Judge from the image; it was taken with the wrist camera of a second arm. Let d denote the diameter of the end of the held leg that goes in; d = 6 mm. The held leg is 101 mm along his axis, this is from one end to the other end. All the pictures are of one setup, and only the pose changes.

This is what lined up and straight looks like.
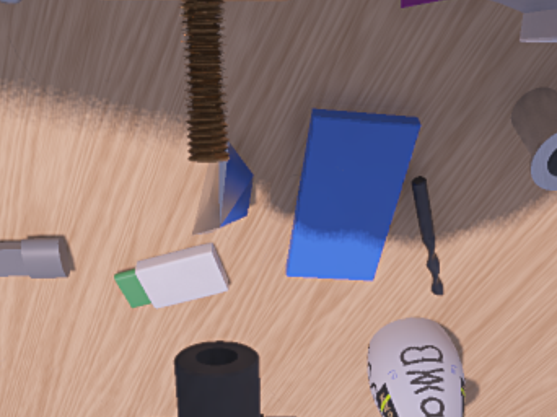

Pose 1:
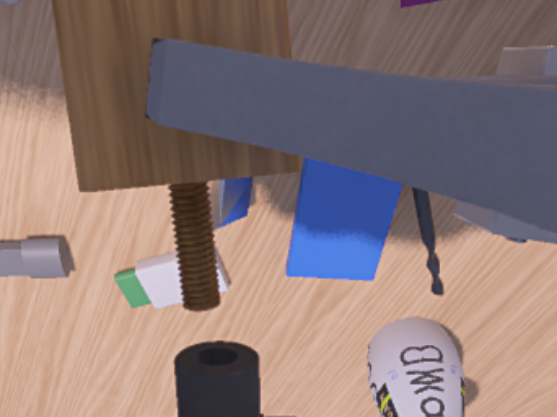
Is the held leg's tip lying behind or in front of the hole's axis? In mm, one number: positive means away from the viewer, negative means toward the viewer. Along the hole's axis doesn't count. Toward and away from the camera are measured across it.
-1.4
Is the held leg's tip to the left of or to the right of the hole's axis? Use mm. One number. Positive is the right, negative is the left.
-1.9
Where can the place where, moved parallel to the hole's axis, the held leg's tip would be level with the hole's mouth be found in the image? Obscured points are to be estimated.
(204, 360)

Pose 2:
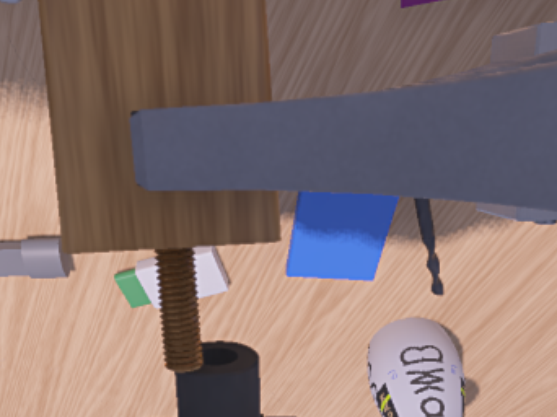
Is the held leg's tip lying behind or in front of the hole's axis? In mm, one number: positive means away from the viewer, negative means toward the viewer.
-4.4
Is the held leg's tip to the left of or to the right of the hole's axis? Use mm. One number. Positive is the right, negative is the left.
-5.2
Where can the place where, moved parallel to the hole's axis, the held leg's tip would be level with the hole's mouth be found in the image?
(184, 369)

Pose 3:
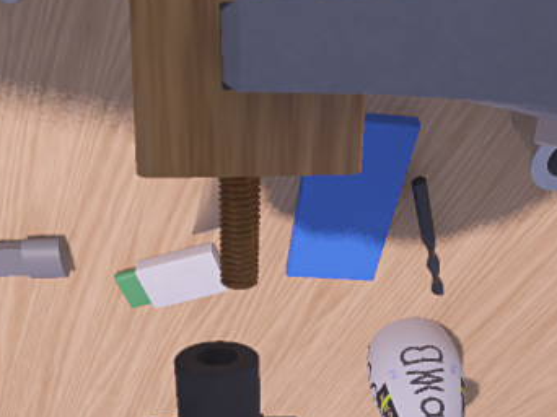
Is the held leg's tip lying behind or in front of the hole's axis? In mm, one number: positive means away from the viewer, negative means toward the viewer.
0.2
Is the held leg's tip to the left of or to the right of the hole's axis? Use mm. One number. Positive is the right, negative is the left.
3.9
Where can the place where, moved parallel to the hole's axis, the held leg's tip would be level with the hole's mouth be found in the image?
(241, 355)

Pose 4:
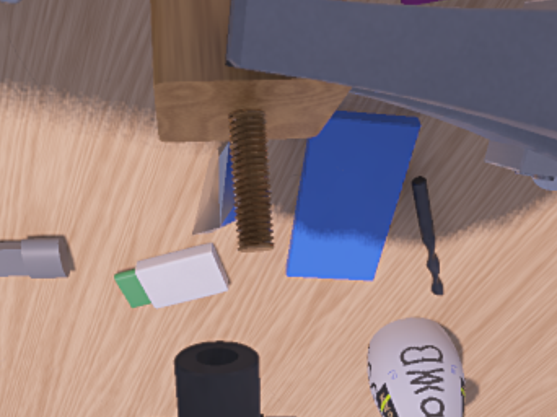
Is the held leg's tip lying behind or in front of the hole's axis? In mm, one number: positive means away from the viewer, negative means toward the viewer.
3.2
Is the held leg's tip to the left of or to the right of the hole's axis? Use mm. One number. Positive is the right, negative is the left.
6.6
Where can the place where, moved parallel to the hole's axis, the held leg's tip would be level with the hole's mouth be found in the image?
(257, 347)

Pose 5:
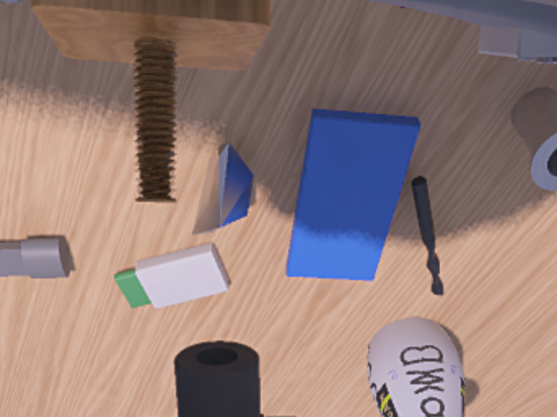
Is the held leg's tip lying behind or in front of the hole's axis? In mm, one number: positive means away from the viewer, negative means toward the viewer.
-1.1
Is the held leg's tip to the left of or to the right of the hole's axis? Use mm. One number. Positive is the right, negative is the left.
-7.7
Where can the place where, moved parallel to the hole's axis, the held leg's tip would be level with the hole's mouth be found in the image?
(168, 361)
